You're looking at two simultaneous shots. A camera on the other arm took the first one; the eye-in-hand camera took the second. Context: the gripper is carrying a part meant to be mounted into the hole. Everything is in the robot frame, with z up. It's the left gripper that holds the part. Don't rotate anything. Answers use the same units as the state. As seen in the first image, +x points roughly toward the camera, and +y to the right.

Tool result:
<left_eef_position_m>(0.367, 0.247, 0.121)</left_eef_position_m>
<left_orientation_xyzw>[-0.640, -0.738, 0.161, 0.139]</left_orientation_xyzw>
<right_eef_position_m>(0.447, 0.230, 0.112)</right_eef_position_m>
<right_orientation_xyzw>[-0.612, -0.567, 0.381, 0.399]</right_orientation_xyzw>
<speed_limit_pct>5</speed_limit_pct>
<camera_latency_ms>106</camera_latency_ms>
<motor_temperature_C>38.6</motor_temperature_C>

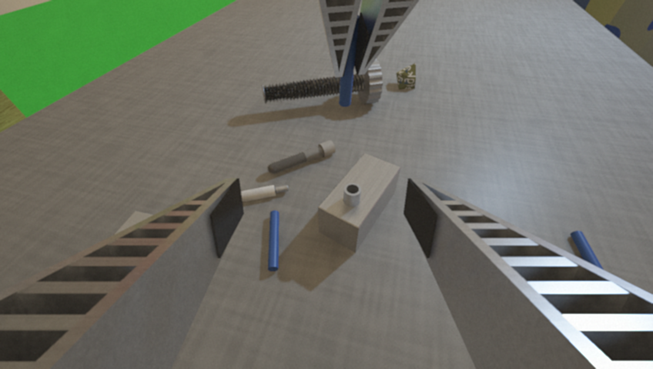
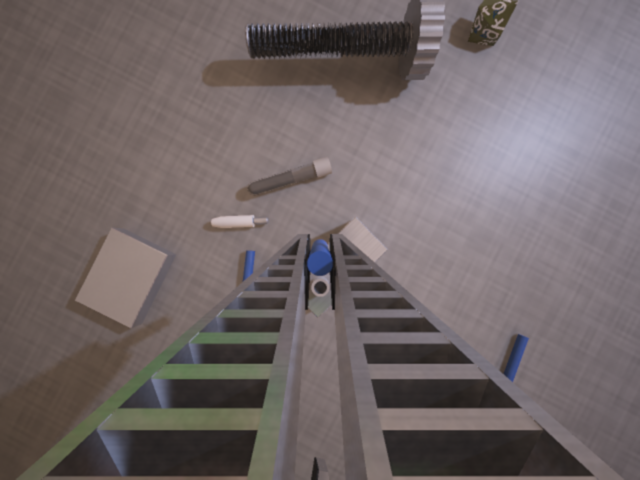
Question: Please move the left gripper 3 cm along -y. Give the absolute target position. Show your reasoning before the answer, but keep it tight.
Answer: Now at (0.367, 0.247, 0.121)
Move by (0.000, -0.030, 0.000)
x: 0.367 + 0.000 = 0.367
y: 0.247 - 0.030 = 0.217
z: 0.121 + 0.000 = 0.121
Answer: (0.367, 0.217, 0.121)
